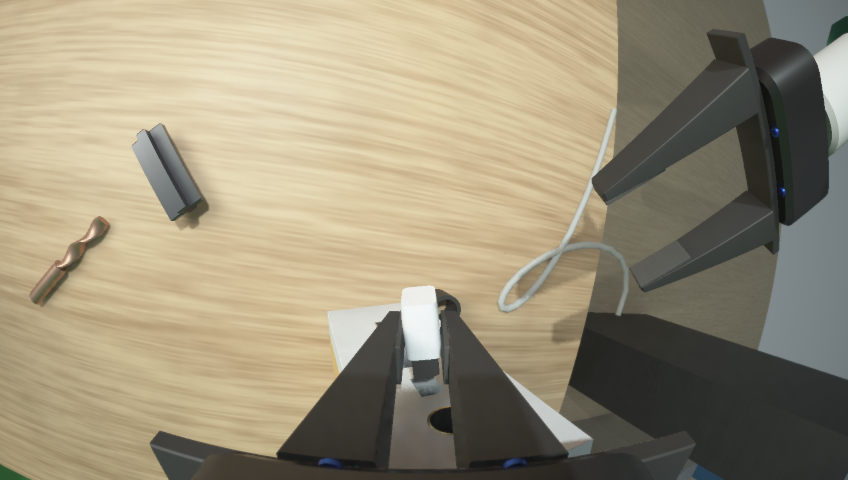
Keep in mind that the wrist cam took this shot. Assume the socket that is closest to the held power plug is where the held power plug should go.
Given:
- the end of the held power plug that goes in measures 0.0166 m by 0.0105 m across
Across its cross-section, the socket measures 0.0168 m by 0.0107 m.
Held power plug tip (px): (426, 367)
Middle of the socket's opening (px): (427, 385)
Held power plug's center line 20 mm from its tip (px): (421, 326)
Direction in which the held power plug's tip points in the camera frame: [0.10, 0.96, 0.25]
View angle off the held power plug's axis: 56 degrees
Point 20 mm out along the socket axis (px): (425, 343)
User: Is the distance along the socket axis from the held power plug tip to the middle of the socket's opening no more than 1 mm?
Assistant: No
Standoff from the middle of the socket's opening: 8.6 mm
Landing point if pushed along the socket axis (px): (427, 385)
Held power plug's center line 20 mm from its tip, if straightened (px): (424, 324)
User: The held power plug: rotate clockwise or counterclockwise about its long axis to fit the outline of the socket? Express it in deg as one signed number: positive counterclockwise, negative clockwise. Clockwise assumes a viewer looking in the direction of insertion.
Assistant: +19
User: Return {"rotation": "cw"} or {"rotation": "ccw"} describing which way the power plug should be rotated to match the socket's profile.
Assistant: {"rotation": "ccw"}
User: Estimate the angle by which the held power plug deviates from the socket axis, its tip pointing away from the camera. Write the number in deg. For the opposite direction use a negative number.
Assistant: +7
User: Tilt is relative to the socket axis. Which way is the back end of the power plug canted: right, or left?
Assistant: It's canted left.
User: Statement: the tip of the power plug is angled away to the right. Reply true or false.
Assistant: true
